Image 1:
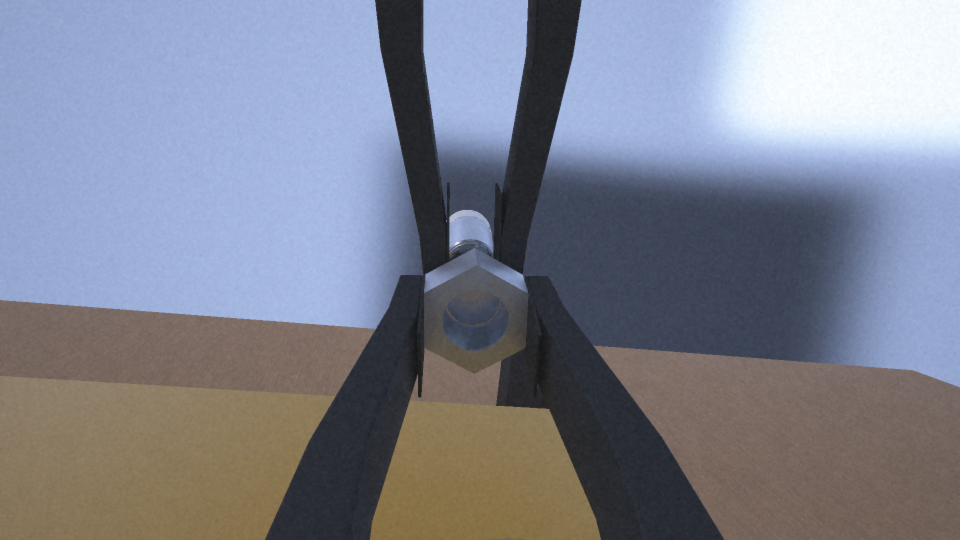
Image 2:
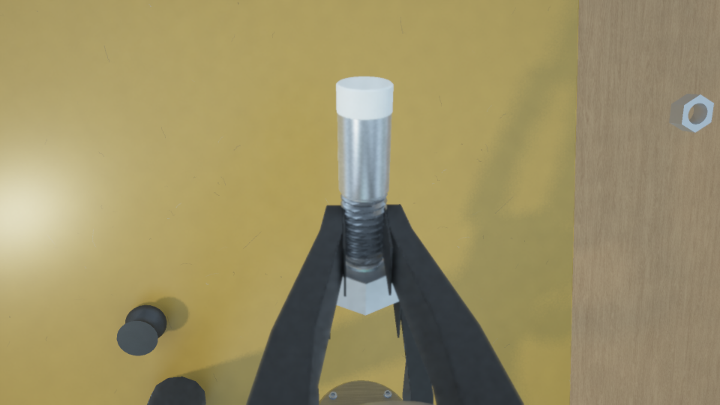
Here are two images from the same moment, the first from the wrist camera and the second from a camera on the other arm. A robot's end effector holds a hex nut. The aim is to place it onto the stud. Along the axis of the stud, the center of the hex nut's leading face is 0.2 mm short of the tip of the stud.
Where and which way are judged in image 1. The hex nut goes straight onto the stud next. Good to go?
Yes. It's lined up and straight, so guide it straight on.

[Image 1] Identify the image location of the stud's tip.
[473, 300]

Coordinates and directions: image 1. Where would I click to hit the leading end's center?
[473, 300]

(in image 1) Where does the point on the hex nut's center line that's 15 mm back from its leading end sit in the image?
[475, 318]

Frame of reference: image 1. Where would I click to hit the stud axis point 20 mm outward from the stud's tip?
[475, 325]

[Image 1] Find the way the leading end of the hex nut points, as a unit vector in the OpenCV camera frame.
[-0.04, -0.34, 0.94]

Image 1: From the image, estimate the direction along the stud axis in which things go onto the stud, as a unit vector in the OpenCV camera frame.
[-0.04, -0.34, 0.94]

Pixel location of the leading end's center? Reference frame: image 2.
[363, 258]

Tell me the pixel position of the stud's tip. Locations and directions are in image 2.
[363, 257]

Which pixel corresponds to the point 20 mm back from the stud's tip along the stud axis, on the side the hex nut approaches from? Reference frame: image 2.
[363, 293]

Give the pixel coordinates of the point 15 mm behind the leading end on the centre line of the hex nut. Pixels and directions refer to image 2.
[363, 285]

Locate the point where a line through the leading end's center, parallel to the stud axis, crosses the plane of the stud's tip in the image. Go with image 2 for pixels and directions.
[363, 258]

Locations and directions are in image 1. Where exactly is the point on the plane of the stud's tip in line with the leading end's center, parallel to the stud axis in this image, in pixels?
[473, 299]
